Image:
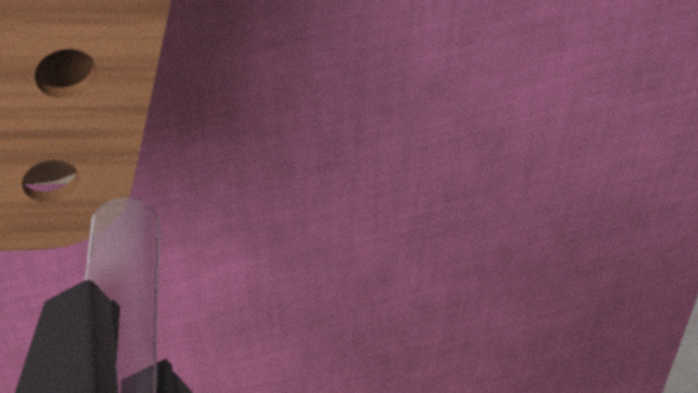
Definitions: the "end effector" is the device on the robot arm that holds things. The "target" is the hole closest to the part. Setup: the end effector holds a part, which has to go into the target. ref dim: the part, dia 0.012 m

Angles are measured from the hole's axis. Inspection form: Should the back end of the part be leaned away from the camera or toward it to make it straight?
The back end should be leaned 13° away from the camera.

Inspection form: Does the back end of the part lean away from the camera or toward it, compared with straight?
The back end leans 13° toward the camera.

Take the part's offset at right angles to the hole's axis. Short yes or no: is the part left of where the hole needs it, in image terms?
No

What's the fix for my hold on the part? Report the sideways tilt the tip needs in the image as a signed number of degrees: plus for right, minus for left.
-11°
